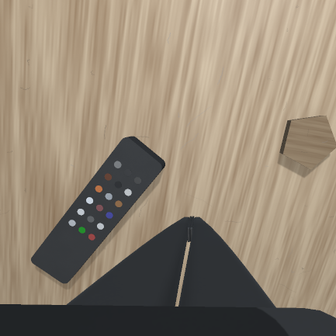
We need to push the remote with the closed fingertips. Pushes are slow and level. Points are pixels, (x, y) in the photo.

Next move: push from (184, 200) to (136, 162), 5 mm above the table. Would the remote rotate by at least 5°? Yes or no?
Yes
